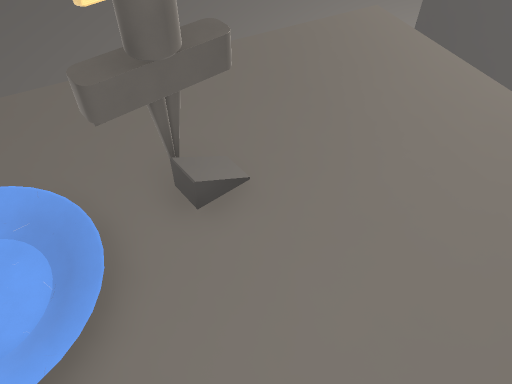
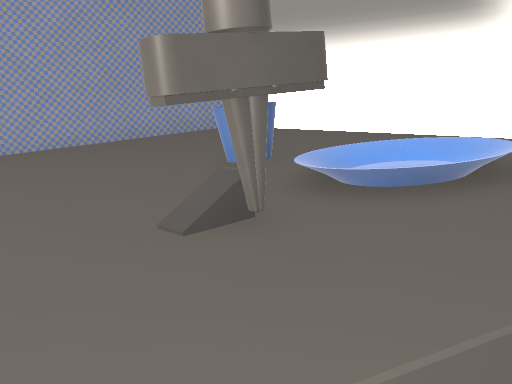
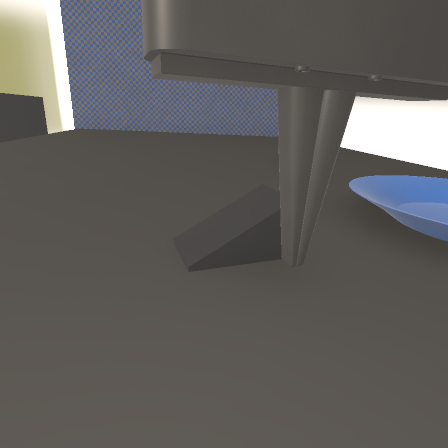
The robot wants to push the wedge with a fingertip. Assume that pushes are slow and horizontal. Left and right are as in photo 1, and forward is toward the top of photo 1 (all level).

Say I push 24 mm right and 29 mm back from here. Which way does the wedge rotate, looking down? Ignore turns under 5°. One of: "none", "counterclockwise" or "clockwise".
counterclockwise
